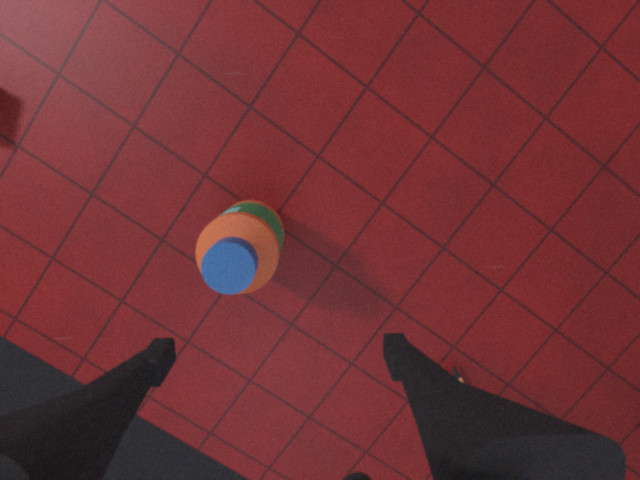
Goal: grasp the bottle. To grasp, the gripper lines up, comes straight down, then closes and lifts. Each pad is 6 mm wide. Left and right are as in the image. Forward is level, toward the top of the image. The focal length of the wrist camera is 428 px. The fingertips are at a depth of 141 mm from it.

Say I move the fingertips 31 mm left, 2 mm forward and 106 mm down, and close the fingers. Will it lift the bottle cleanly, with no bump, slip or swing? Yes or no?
Yes
